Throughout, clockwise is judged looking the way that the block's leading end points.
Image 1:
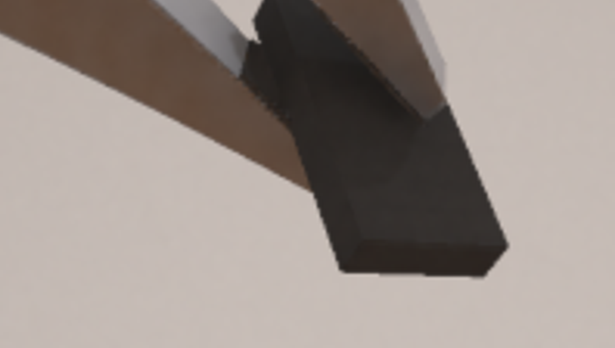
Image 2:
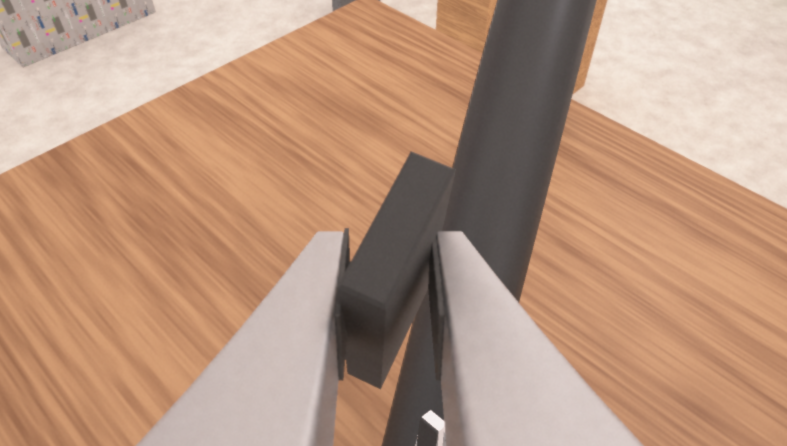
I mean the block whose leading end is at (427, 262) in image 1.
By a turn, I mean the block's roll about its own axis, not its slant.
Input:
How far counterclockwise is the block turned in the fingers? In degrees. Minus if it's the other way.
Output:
-25
